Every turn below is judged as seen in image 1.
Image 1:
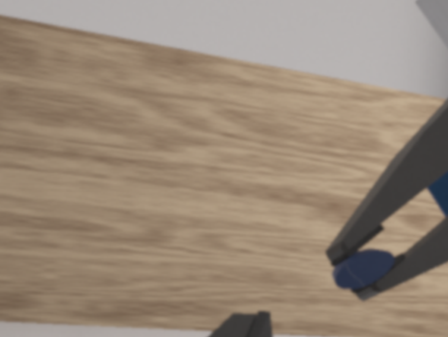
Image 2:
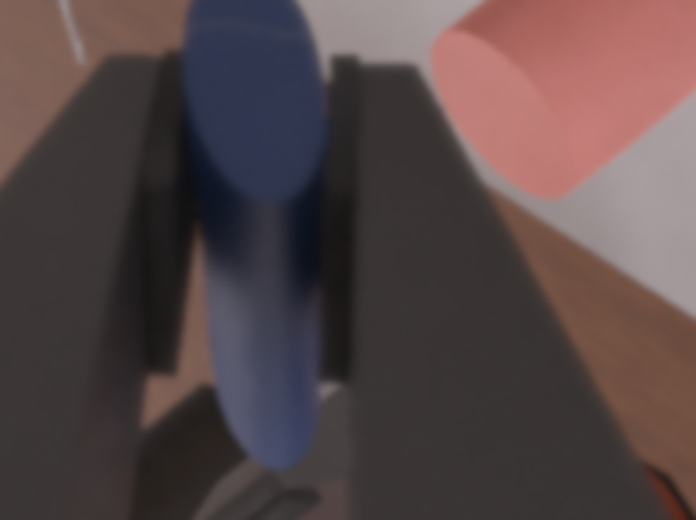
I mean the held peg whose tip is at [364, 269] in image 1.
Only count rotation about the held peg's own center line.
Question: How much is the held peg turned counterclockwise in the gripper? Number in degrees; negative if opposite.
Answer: -12

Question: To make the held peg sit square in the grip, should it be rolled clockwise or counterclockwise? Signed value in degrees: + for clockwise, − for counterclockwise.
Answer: -12
